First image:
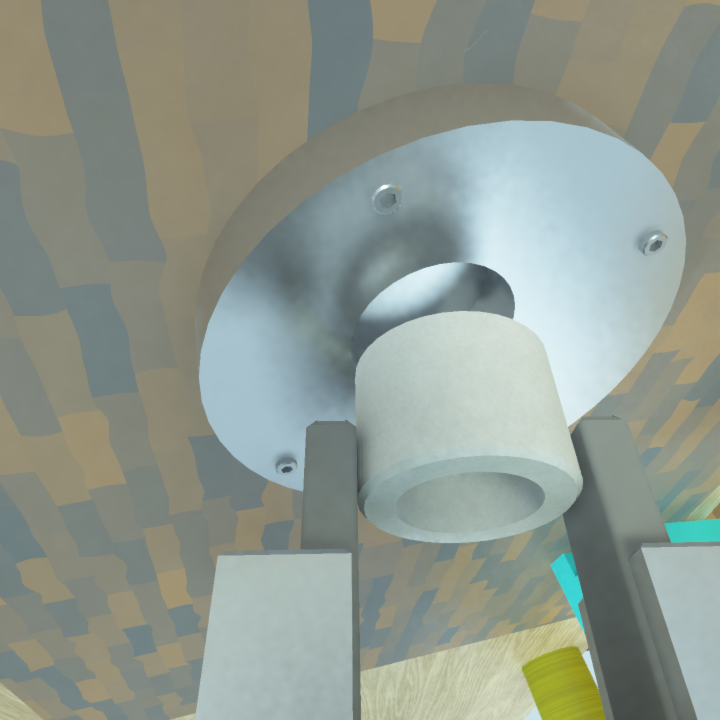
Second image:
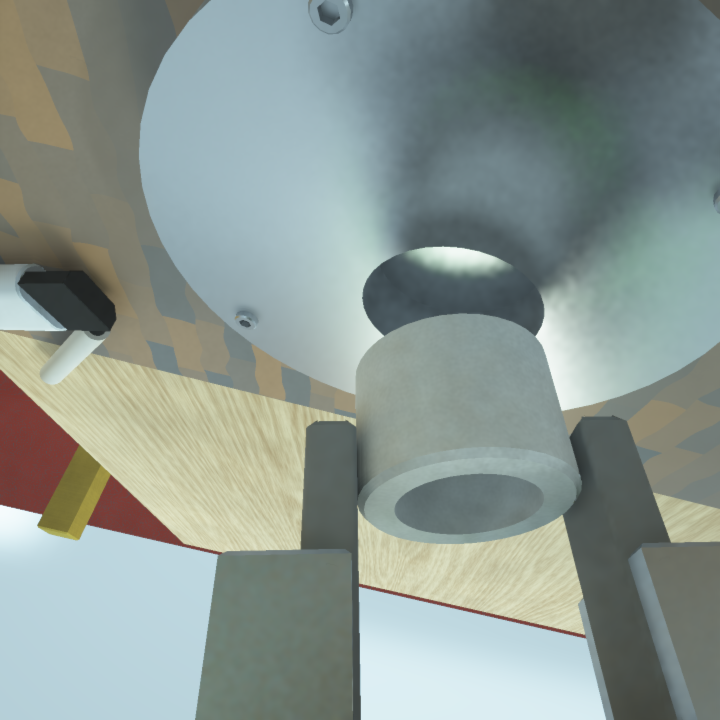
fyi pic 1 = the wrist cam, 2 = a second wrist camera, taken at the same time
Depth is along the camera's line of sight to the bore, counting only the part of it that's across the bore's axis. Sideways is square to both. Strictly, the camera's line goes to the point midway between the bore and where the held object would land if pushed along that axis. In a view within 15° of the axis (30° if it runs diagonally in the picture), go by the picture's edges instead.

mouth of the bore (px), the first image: (434, 333)
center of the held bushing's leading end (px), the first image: (449, 375)
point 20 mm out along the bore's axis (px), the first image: (466, 398)
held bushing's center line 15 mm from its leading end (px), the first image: (458, 438)
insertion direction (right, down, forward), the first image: [-0.25, -0.70, 0.67]
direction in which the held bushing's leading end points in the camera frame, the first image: [-0.02, -0.79, 0.62]
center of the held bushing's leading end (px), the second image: (449, 377)
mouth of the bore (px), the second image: (450, 311)
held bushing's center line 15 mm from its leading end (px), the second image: (458, 440)
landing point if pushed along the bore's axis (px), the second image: (458, 320)
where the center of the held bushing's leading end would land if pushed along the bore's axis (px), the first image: (426, 326)
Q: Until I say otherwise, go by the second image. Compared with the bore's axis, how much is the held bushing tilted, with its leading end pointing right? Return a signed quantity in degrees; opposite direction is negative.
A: -13.5
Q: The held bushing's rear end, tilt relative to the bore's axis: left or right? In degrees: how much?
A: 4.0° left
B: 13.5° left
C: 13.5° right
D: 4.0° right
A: C
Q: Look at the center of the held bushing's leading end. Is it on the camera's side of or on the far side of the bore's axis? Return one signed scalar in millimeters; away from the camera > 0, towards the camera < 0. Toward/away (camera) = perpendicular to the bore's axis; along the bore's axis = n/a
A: 2.6
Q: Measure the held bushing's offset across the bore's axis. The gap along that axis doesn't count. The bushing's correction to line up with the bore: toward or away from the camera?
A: Toward
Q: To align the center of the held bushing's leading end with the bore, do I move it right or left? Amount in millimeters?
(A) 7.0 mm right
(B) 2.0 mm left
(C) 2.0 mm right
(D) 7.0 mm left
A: B
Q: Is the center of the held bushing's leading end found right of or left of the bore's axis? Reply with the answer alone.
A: right
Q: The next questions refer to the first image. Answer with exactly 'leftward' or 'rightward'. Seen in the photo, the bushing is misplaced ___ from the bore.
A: leftward
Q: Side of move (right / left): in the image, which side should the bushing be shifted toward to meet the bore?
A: Right
